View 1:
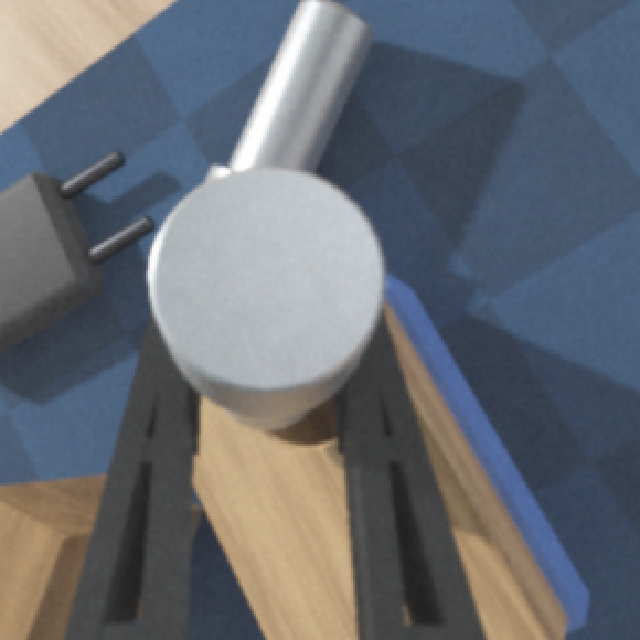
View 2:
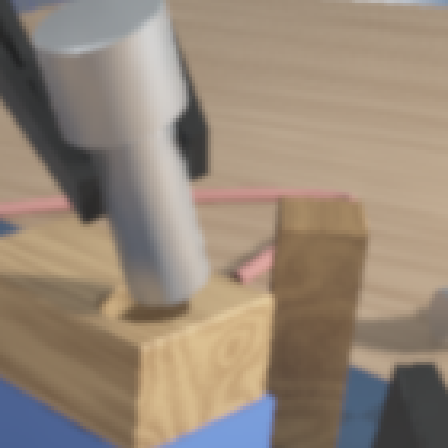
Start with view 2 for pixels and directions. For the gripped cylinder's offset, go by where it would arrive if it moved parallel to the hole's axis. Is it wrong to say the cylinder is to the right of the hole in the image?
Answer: No

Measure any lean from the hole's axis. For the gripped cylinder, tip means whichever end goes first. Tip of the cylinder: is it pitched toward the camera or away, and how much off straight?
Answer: Away, 13°

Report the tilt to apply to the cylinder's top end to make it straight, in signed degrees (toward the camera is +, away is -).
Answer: -13°

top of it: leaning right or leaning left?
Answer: left

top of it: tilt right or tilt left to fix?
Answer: right
